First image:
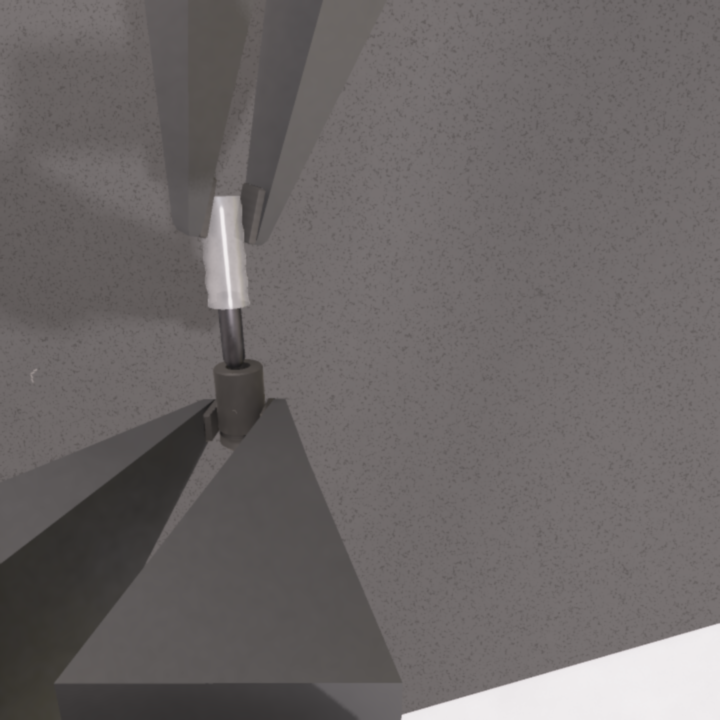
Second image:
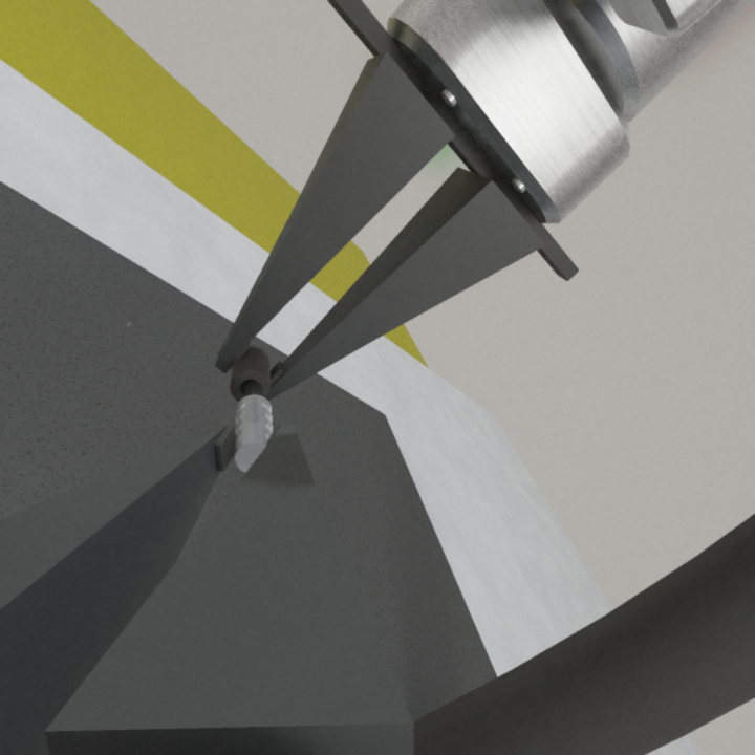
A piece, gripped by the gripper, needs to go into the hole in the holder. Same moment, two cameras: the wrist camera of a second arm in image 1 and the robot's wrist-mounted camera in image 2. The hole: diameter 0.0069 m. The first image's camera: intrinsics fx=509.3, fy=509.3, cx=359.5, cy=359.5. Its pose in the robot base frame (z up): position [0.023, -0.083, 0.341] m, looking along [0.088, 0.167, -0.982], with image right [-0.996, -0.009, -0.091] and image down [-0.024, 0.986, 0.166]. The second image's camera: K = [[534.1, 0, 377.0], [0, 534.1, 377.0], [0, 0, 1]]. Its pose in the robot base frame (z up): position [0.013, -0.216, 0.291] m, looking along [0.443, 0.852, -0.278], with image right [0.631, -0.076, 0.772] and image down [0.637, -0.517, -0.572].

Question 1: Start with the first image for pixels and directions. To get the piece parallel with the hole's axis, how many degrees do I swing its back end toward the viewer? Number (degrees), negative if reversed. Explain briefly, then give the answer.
If it were straight, the piece would be seen about 72° from end-on
It's seen about 71° from end-on
Its back end leans 72 - 71 = 1° toward the viewer, so its tip points away from the viewer
=> -1
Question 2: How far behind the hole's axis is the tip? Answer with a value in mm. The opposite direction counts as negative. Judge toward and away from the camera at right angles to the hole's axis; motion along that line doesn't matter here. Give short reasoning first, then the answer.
The first image: tip at [234, 365], hole at [238, 365]
The second image: tip at [254, 386], hole at [250, 388]
Let g be the gap along the axis, d the offset away from the first image's camera, and s the offset to the right in the first image
s ≈ -0.8 mm
In the first image it looks 0.2 mm out along the axis: 0.95 g + 0.32 d = 0.2
In the second image it looks -0.6 mm out along the axis: 0.44 g + 0.83 d - 0.34 s = -0.6
Solving: g = 0.7 mm, d = -1.4 mm
=> -1.4
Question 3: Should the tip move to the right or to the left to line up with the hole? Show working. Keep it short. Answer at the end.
Tip at [234, 365], hole at [238, 365]
Gap along the axis ≈ 0.7 mm
Pushed straight in, it lands at [235, 367]
Its miss has a component of 3.0 px to the left
Scale that way ≈ 3.69 px/mm
Offset = 3.0 / 3.69 = 0.8 mm
=> right
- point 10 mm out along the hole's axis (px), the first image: [235, 331]
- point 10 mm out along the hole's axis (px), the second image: [249, 401]
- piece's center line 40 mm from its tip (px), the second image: [254, 449]
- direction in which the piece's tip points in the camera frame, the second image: [-0.20, -0.42, 0.88]
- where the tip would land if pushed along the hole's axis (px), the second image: [254, 385]
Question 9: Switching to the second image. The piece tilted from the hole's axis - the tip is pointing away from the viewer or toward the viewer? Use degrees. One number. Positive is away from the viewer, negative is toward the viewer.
0
